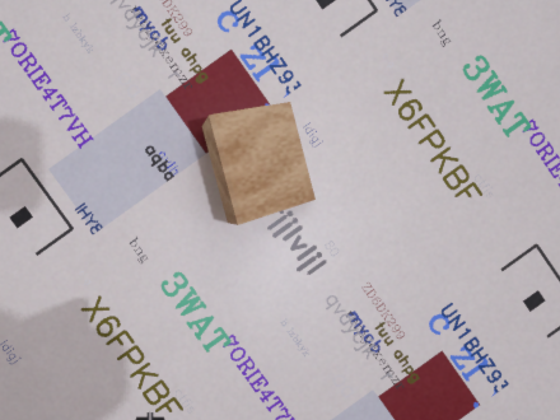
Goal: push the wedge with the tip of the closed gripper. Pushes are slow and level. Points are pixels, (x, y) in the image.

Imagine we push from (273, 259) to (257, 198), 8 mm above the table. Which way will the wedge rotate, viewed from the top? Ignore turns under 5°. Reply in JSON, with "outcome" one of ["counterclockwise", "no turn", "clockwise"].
{"outcome": "no turn"}
